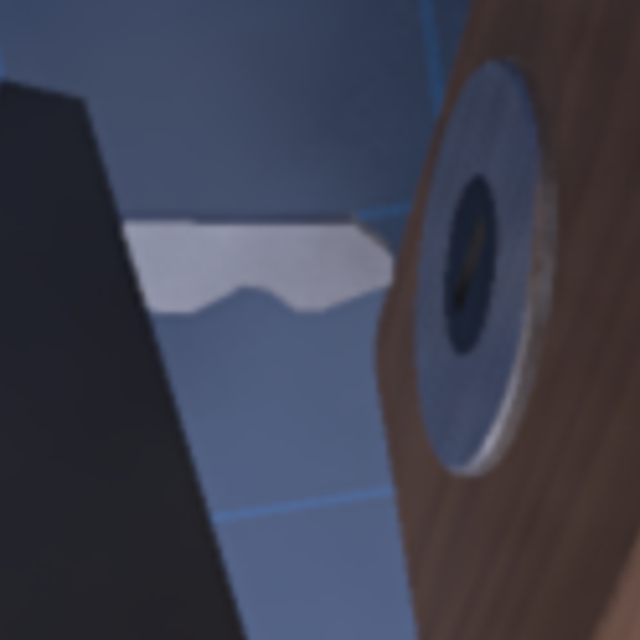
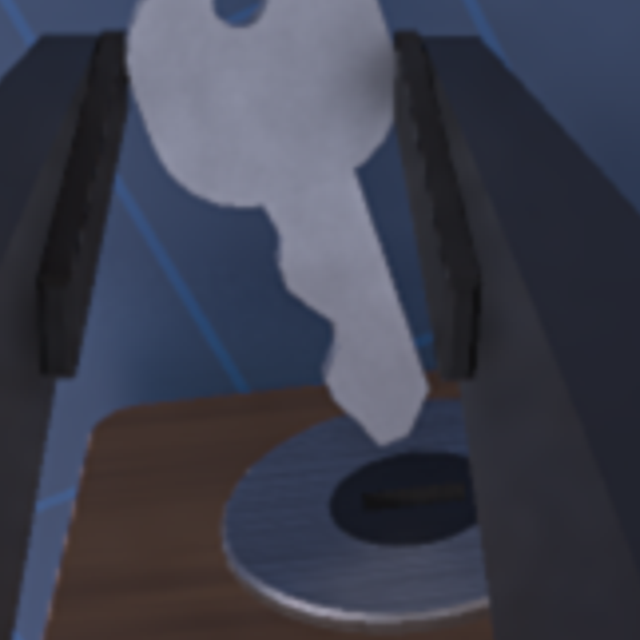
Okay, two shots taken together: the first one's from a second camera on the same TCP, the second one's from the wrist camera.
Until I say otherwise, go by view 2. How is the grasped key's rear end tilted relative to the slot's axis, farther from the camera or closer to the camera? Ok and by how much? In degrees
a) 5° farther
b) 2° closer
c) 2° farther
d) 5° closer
a
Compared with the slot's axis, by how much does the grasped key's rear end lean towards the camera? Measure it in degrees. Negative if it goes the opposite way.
-5
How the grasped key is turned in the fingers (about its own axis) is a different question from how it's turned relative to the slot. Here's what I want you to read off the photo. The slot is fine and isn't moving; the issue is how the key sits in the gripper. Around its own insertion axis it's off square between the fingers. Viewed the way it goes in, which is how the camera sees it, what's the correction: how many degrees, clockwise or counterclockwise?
10 degrees clockwise
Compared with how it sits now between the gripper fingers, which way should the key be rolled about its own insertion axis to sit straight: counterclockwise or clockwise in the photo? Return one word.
clockwise
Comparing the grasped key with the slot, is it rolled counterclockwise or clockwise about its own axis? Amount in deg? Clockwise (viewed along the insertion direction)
13° counterclockwise
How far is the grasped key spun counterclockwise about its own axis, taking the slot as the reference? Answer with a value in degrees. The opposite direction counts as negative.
13
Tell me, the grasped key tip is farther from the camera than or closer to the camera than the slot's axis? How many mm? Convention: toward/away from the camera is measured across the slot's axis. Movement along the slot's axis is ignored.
0.8 mm farther
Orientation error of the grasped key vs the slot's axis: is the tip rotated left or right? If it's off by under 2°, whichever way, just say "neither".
Right
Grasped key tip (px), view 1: (392, 264)
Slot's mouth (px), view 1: (470, 265)
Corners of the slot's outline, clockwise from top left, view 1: (481, 211), (486, 234), (459, 318), (454, 295)
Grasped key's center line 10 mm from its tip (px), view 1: (254, 263)
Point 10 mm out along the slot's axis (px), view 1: (336, 253)
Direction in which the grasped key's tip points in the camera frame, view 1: [0.99, 0.00, -0.12]
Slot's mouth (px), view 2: (413, 497)
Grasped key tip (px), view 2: (391, 435)
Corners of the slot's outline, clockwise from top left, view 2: (362, 494), (463, 482), (465, 500), (362, 512)
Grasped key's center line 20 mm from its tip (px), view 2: (310, 204)
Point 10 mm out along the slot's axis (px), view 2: (399, 388)
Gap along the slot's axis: 5.5 mm
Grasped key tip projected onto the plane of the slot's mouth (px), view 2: (399, 494)
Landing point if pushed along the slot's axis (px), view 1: (465, 270)
